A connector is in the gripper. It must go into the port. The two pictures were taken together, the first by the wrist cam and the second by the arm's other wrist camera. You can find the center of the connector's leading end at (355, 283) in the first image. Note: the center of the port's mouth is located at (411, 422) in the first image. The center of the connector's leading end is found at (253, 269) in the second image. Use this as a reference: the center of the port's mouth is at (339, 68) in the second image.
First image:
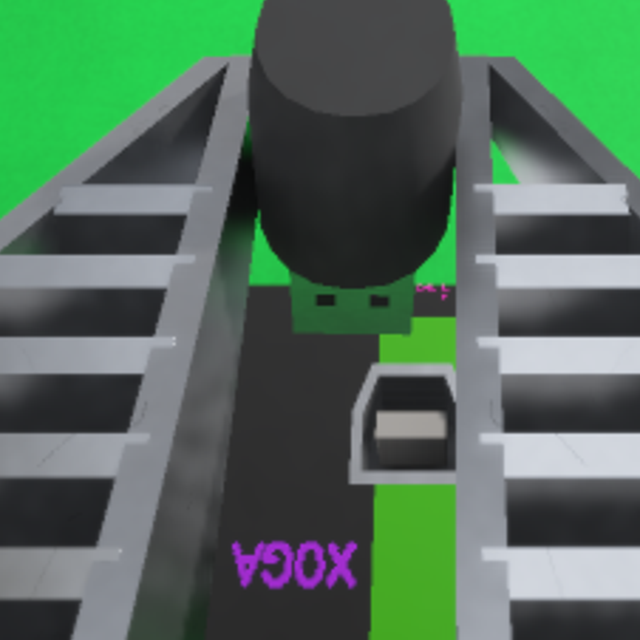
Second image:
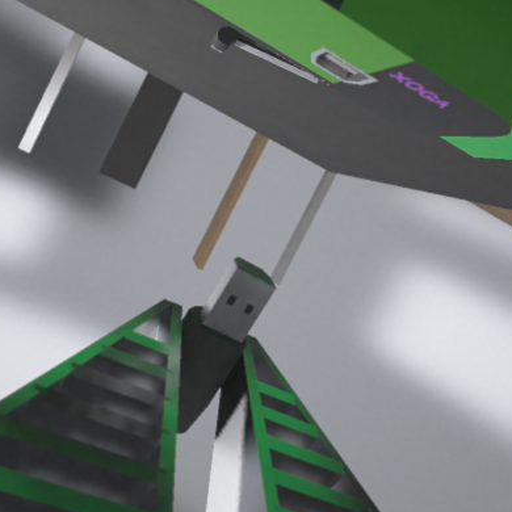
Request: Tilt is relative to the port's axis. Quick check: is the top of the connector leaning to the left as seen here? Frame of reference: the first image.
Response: No.
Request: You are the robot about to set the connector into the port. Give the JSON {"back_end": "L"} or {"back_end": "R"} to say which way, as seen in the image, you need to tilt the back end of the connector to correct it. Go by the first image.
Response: {"back_end": "L"}
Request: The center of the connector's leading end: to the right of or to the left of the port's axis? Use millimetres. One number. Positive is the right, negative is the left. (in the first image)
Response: -3.0
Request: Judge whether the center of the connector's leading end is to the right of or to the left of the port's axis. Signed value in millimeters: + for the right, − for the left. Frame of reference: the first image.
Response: -3.0
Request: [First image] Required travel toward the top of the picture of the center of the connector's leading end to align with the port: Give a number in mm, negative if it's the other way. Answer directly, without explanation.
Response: -0.5
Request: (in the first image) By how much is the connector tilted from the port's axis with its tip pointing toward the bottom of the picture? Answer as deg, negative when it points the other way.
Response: 6
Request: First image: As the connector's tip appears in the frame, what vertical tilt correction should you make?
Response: Tip tilted up
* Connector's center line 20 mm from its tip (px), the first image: (355, 140)
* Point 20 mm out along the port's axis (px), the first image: (404, 360)
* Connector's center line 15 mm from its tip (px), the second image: (210, 338)
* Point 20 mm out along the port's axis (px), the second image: (285, 173)
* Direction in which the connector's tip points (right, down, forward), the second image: [0.51, -0.85, -0.14]
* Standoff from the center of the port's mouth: 37.6 mm
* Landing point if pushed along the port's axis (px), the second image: (352, 77)
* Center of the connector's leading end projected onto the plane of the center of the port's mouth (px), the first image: (377, 416)
